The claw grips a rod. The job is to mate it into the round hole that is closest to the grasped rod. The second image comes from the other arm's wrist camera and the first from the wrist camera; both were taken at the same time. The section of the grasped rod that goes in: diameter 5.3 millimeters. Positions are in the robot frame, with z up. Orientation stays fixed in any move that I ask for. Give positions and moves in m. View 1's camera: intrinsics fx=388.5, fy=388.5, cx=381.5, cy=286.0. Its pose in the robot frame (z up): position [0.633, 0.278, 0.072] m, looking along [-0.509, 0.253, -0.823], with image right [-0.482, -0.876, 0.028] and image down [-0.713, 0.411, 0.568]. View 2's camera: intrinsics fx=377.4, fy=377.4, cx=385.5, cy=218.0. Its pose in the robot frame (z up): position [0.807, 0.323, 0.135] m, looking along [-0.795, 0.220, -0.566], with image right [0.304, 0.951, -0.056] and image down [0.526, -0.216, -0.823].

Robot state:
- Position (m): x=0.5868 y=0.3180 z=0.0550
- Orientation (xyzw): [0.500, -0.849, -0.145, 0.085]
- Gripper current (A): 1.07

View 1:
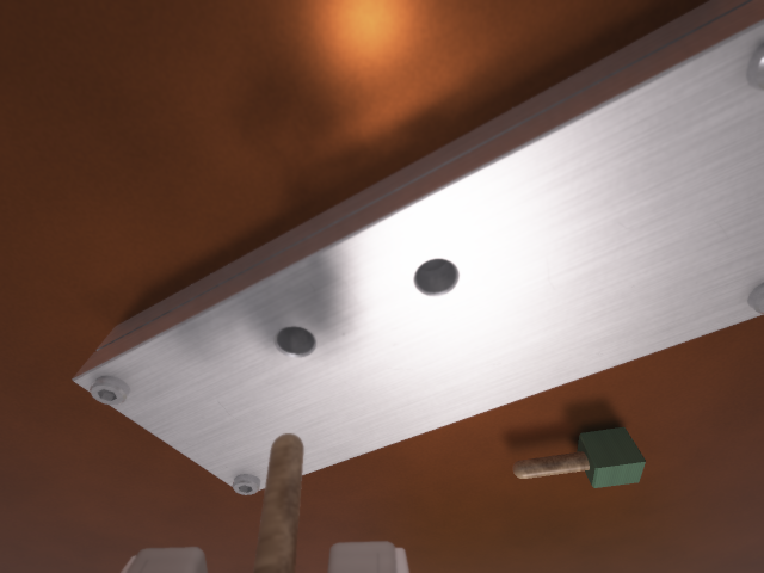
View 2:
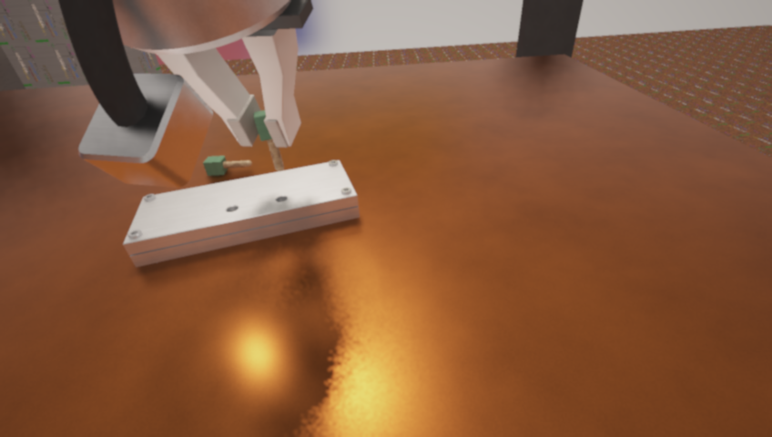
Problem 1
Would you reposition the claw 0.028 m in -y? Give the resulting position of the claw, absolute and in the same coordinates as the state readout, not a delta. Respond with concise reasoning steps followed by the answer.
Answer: Now at x=0.5868 y=0.3180 z=0.0550
Move by x=0.0000 y=-0.0280 z=0.0000
x: 0.5868 + 0.0000 = 0.5868
y: 0.3180 - 0.0280 = 0.2900
z: 0.0550 + 0.0000 = 0.0550
Answer: x=0.5868 y=0.2900 z=0.0550
